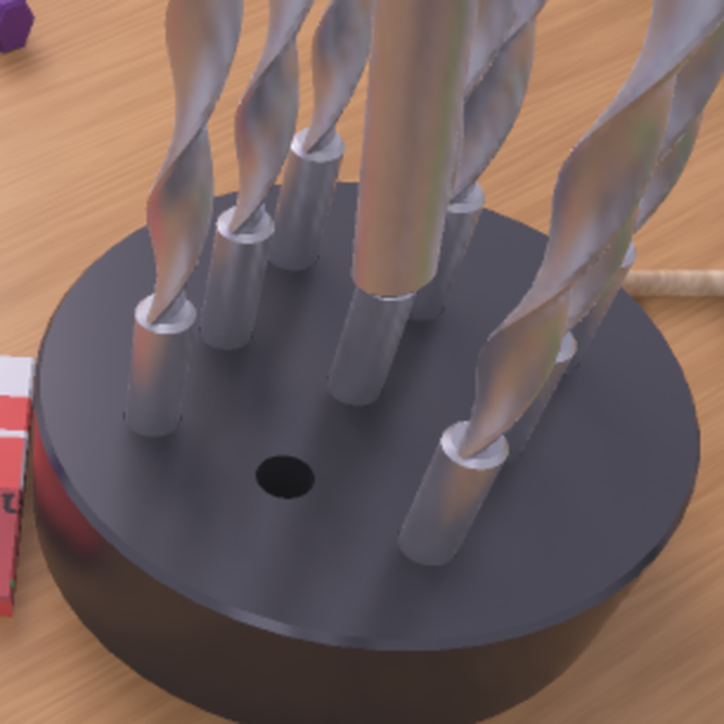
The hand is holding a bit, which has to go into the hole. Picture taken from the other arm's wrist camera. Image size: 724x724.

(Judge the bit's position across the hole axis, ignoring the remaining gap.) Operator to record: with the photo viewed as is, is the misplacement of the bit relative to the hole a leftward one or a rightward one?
Rightward
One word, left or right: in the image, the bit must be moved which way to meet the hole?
left
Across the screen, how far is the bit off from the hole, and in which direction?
5 mm to the right
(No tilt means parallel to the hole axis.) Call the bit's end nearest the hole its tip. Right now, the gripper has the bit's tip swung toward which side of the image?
Right
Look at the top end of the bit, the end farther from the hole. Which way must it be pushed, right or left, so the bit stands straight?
Right
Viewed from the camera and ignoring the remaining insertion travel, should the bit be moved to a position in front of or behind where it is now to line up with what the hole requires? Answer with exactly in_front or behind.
behind
